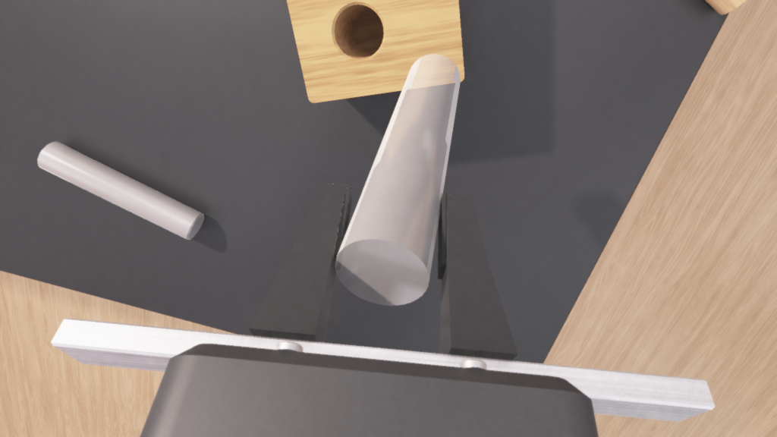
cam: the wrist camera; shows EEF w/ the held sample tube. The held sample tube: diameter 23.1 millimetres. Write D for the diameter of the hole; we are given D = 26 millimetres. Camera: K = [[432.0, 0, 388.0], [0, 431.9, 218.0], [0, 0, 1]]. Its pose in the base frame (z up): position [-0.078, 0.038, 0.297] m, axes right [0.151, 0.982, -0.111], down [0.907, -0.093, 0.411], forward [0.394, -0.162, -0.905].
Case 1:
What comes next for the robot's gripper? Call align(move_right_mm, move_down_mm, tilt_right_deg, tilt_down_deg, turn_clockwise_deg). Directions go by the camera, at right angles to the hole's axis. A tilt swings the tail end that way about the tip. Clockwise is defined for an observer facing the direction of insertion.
align(-40.3, -18.3, 5, -16, 0)

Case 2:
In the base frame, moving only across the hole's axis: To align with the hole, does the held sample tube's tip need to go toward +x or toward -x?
-x

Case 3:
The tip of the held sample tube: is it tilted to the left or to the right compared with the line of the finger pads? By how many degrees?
right, 7 deg

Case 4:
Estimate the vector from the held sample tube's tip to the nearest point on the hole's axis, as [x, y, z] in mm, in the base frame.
[-24.2, -37.0, 0.0]

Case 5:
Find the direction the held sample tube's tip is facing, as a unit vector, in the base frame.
[-0.26, 0.12, -0.96]
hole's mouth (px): (358, 32)
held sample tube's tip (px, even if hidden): (434, 79)
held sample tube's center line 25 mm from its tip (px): (427, 103)
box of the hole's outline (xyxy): [333, 4, 383, 59]
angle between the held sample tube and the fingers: 14 deg
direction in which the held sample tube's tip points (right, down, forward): [0.19, -0.64, 0.75]

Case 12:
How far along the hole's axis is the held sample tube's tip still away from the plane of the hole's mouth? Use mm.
Can't tell exactly when looking along the axis: roughly 25 to 50 mm. A look from the side would help.
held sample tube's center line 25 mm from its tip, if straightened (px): (433, 86)
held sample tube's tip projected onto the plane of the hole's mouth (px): (435, 70)
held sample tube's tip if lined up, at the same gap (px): (343, 34)
